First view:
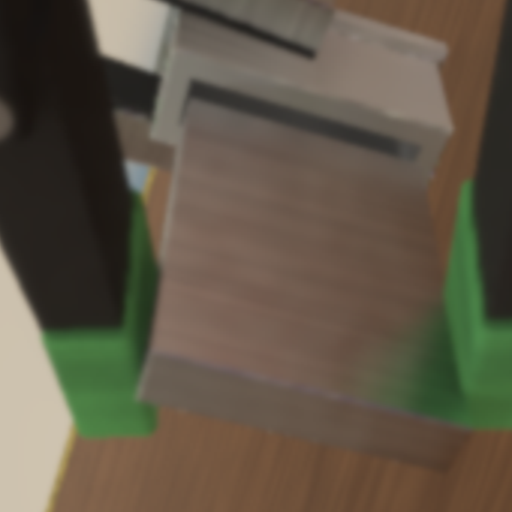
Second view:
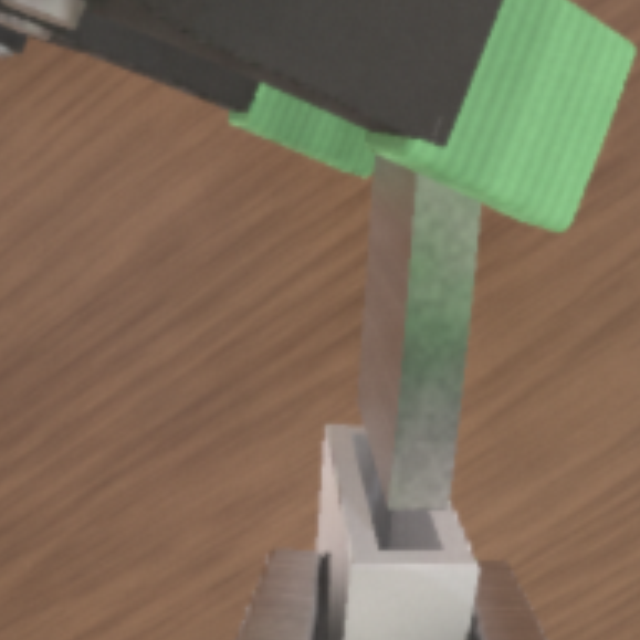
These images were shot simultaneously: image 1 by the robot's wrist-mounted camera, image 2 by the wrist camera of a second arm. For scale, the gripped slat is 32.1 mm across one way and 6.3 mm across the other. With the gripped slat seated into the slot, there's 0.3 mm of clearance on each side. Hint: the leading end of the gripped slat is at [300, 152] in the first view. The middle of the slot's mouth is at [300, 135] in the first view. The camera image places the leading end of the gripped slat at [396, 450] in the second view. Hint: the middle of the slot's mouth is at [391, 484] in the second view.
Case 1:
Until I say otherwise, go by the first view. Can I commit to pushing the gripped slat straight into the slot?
Yes. It's lined up and straight, so slide it straight in.
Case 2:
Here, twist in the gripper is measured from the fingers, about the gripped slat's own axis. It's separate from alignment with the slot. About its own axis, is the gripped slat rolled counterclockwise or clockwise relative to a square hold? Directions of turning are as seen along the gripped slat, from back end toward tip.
Clockwise
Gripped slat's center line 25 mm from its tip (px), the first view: [302, 251]
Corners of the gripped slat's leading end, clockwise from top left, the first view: [189, 96], [421, 164], [404, 204], [178, 140]
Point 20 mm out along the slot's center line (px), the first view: [302, 209]
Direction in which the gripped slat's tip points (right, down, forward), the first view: [0.01, -0.66, 0.75]
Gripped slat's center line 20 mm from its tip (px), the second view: [411, 285]
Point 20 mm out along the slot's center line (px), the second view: [405, 323]
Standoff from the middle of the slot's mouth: 4 mm
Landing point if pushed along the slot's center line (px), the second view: [393, 484]
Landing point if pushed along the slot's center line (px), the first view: [300, 137]
